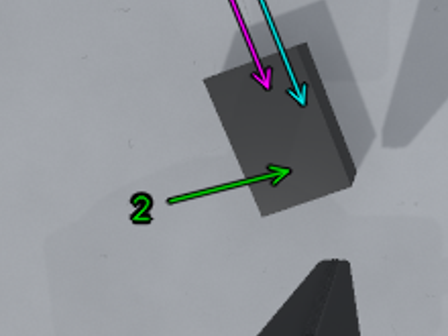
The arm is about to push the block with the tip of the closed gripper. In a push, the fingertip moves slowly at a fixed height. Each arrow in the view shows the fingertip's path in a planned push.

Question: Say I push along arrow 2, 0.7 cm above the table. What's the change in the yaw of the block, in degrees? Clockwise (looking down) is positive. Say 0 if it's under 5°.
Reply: -27
